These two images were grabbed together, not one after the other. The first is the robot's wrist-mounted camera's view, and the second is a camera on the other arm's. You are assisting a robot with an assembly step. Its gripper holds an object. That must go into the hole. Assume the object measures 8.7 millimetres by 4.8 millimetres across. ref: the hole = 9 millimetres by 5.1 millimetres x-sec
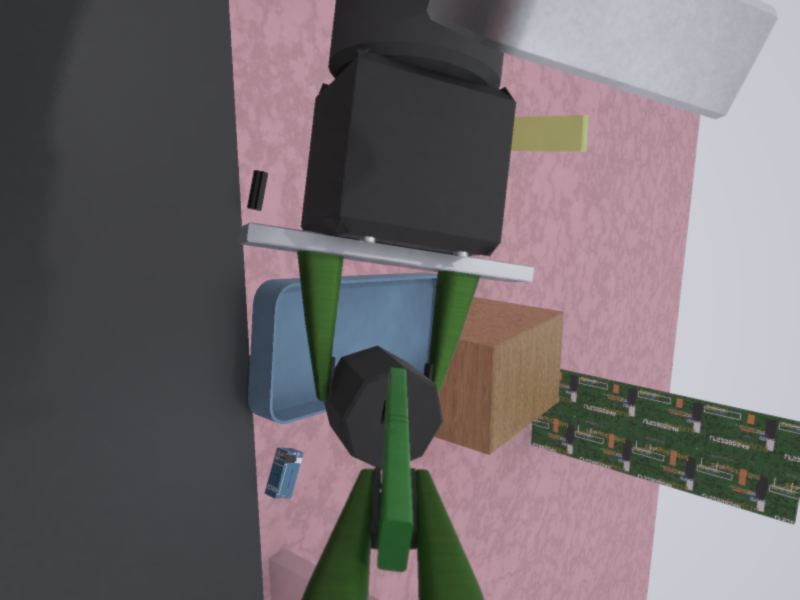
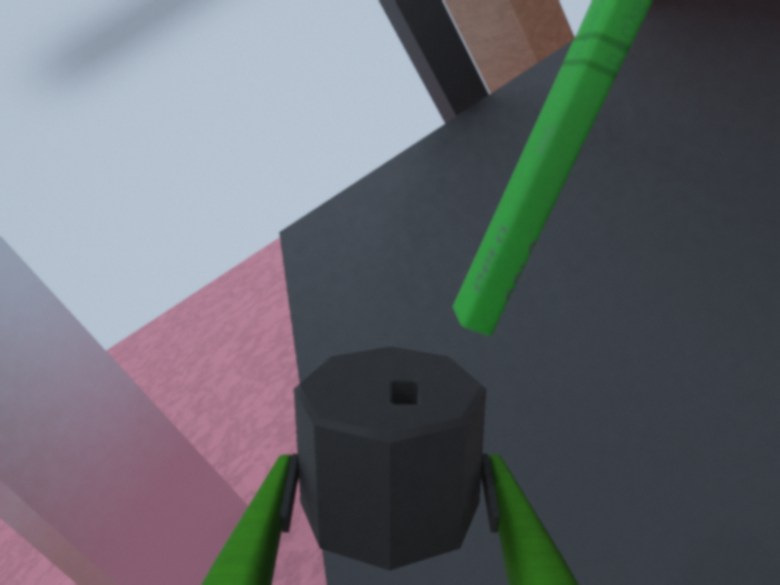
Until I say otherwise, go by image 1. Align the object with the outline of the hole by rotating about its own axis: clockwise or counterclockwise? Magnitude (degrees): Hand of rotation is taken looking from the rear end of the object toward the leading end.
clockwise, 3°

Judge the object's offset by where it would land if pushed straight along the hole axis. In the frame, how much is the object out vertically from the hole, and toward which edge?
18 mm, toward the top edge

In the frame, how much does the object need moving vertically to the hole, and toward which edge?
18 mm, toward the bottom edge

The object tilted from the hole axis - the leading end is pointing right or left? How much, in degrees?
right, 22°

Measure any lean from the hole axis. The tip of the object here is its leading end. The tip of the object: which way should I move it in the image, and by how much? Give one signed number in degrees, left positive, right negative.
22°

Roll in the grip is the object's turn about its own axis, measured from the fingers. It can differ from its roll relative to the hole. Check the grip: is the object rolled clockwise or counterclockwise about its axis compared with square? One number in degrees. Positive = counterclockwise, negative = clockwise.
-7

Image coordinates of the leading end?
[396, 382]

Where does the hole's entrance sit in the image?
[389, 411]

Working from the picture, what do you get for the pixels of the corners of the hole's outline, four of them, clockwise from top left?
[384, 398], [399, 399], [394, 425], [379, 424]

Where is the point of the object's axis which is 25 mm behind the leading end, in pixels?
[395, 414]

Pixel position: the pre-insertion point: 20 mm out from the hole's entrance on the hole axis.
[413, 436]

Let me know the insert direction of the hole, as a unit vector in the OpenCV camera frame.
[-0.37, -0.21, 0.90]

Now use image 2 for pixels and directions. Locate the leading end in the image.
[471, 320]

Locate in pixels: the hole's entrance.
[404, 391]

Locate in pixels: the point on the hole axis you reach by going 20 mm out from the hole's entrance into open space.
[405, 288]

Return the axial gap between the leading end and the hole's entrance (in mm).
21 mm

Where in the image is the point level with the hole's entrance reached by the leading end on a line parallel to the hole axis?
[465, 442]

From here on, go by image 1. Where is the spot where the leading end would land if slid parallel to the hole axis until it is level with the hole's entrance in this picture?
[372, 361]
